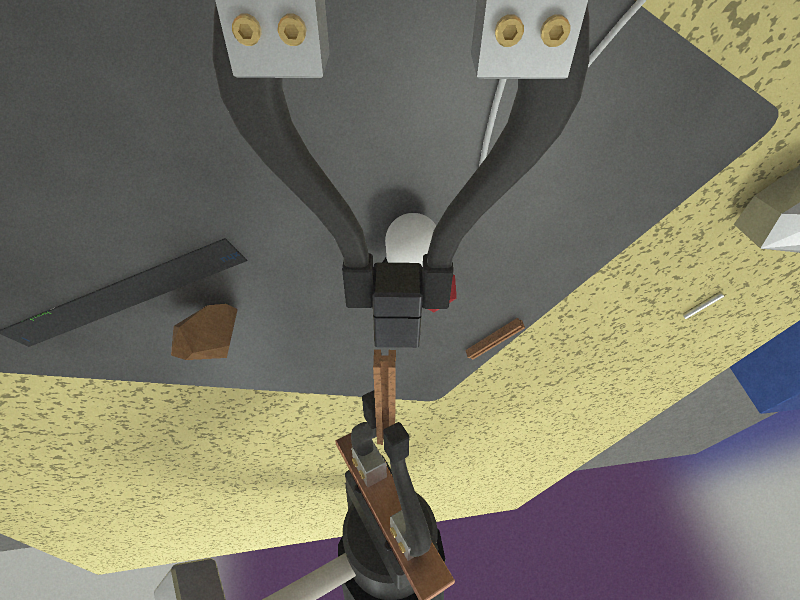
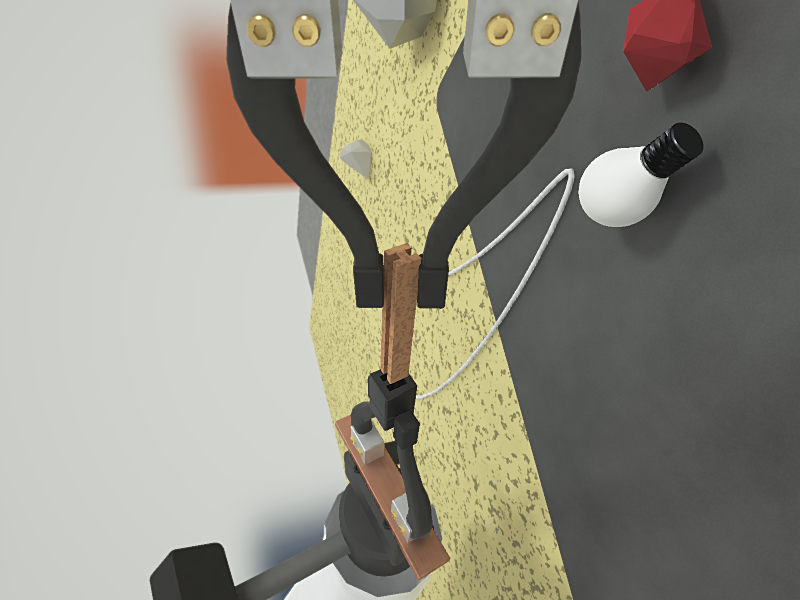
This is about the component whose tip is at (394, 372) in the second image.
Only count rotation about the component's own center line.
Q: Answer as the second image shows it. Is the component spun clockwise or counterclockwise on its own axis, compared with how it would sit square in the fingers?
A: Counterclockwise
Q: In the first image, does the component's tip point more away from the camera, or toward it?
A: Toward
